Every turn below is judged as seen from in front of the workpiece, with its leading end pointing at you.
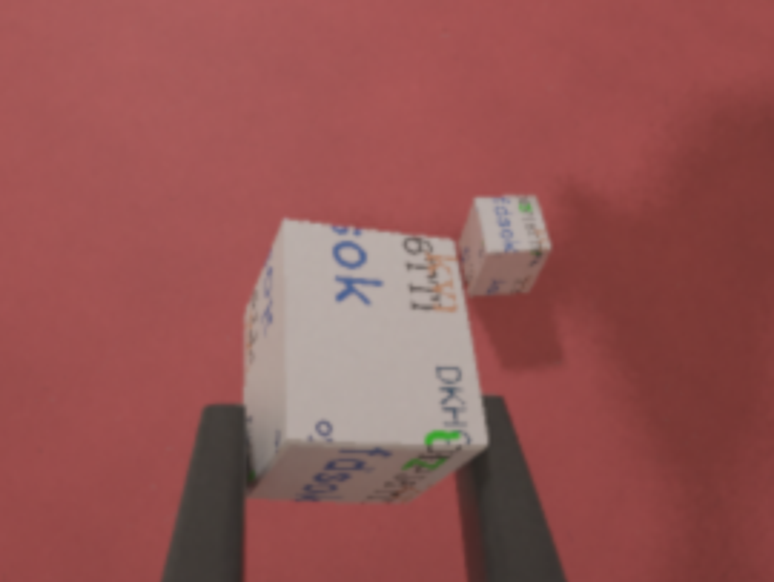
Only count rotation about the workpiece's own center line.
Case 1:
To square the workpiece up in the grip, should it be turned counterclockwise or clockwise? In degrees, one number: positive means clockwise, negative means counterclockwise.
13
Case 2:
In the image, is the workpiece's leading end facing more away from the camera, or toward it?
Away
